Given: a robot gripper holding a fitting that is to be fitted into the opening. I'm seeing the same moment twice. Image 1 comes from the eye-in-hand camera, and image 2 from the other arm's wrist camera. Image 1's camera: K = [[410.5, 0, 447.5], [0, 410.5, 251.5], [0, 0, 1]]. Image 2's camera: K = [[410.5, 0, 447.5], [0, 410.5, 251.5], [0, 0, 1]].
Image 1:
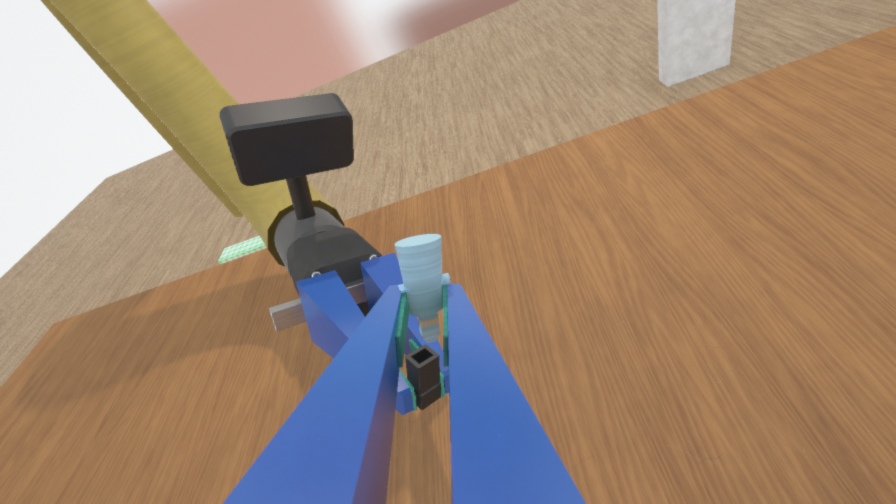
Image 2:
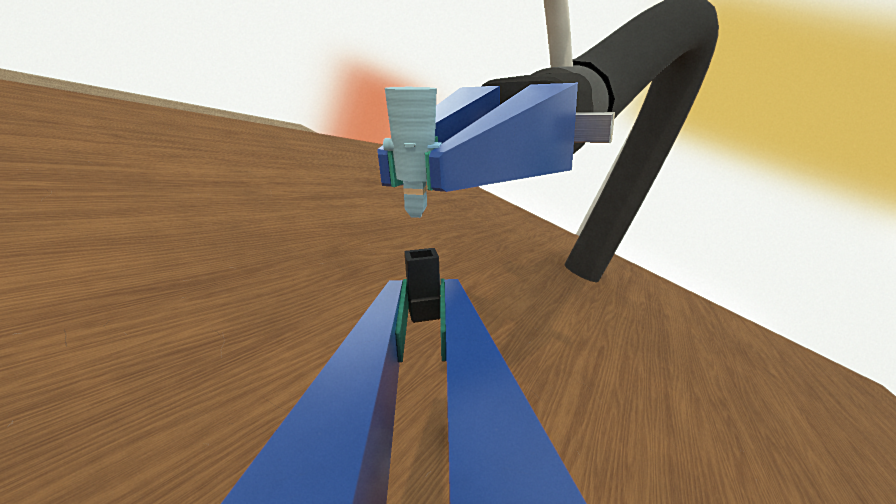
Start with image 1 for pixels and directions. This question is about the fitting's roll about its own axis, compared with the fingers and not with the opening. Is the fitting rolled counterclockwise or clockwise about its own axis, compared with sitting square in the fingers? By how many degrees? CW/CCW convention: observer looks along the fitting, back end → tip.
18 degrees counterclockwise

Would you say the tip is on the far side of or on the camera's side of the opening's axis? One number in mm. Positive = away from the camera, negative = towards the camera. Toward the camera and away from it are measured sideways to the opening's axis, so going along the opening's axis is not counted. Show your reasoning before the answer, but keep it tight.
Image 1: tip at (430,340), opening at (422,355)
Image 2: tip at (416,216), opening at (421,254)
Let g be the gap along the axis, d the offset away from image 1's camera, and s the offset to the right in image 1
s ≈ 3.5 mm
In image 1 it looks 5.3 mm out along the axis: 0.74 g + 0.68 d - 0.01 s = 5.3
In image 2 it looks 12.8 mm out along the axis: 0.92 g - 0.34 d + 0.19 s = 12.8
Solving: g = 11.5 mm, d = -4.6 mm
Answer: -4.6

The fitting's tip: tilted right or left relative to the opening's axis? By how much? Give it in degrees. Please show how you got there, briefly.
Tip at (430,340)
30 mm back along its center line: (421,267)
If it were straight, that would be at (426,269)
The difference has a component of 4.9 px left
At about 3.0 px/mm, that's 4.9 / 3.0 = 1.6 mm
Its back end leans asin(1.6 / 30) = 3° that way, so its tip points right
Answer: 3 degrees right

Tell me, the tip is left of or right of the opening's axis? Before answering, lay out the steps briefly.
Tip at (430,340), opening at (422,355)
Gap along the axis ≈ 11.4 mm
Pushed straight in, it lands at (431,363)
Its miss has a component of 9.2 px right
Scale that way ≈ 2.61 px/mm
Offset = 9.2 / 2.61 = 3.5 mm
Answer: right

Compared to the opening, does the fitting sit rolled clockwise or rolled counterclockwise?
clockwise

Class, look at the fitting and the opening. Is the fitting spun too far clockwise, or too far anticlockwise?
clockwise
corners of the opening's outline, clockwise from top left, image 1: (410,356), (424,347), (433,355), (419,364)
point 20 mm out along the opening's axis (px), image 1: (419,314)
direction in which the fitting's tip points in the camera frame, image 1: [0.08, 0.90, 0.42]
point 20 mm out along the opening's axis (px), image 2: (417,195)
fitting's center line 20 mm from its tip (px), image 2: (413,156)
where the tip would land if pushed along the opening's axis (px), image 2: (418,247)

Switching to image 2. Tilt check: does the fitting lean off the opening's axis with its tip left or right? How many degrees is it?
1 degree left
